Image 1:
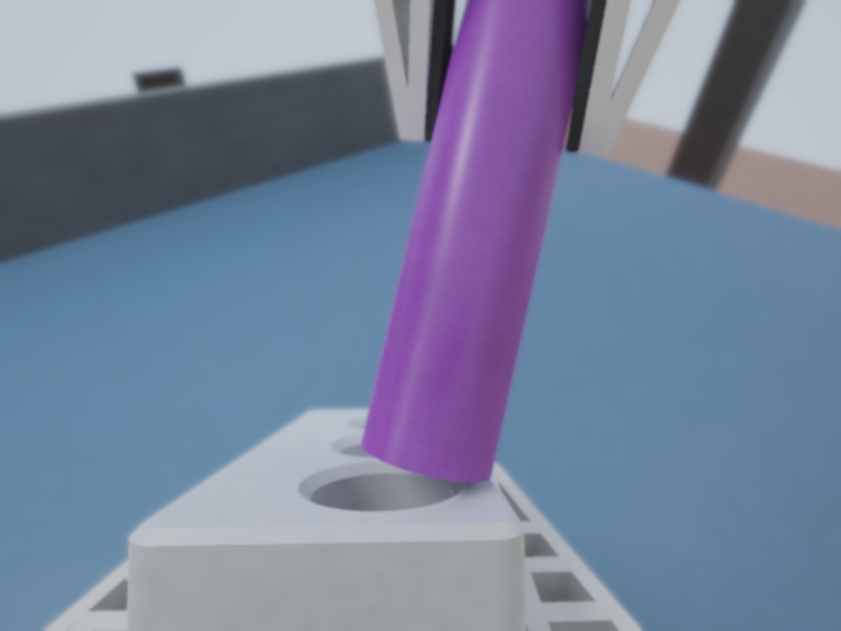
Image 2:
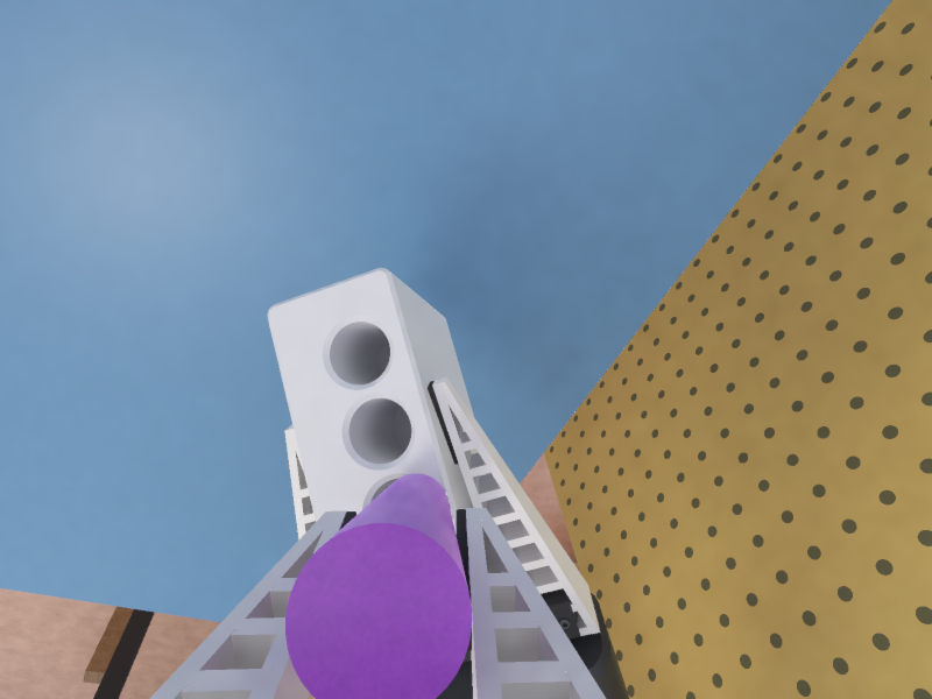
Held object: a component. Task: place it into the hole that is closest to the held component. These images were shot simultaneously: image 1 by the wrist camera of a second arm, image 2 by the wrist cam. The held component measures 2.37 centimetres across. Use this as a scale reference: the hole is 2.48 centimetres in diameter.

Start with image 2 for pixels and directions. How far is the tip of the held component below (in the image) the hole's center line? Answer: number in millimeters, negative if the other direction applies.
-3.2
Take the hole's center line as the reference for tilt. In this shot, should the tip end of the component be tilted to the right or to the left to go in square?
It should be tilted to the right.
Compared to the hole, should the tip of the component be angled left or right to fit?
Right.
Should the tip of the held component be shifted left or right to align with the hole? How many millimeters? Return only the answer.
6.9 mm left
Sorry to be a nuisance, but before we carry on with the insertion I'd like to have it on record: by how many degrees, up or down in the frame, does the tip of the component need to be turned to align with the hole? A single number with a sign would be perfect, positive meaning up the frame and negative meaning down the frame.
+4.1°
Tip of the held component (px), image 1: x=425, y=457
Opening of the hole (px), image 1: x=382, y=481
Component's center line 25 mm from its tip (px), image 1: x=456, y=320
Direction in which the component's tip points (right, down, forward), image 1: [-0.23, 0.97, -0.05]
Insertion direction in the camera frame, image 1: [0.01, 1.00, -0.05]
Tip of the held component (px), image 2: x=415, y=507
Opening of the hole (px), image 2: x=399, y=513
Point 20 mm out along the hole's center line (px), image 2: x=381, y=526
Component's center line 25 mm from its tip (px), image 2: x=412, y=517
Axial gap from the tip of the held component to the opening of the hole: 3.7 mm
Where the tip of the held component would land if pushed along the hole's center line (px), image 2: x=418, y=505
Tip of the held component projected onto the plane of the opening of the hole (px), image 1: x=426, y=479
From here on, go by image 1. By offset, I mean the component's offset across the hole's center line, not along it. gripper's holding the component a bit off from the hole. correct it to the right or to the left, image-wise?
to the left
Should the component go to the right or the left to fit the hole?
It should go to the left.
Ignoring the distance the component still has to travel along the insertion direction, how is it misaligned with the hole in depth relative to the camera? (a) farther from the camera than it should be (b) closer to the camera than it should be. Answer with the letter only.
a
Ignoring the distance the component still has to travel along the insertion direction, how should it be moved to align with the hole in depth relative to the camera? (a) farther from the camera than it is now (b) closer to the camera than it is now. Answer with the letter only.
b
